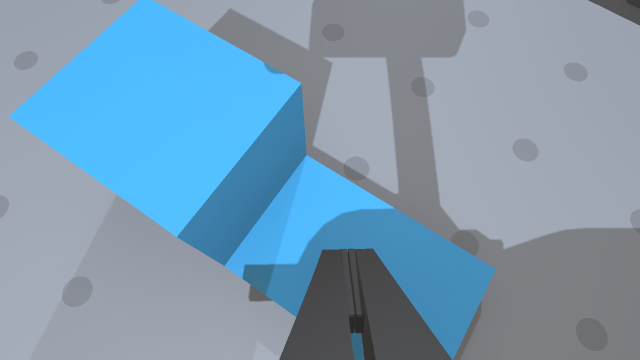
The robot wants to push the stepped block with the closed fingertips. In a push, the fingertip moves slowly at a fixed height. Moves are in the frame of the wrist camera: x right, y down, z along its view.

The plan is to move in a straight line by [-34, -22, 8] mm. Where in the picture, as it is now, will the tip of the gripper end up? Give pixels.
[251, 191]

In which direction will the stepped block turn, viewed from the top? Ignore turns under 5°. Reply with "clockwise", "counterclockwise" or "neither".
neither
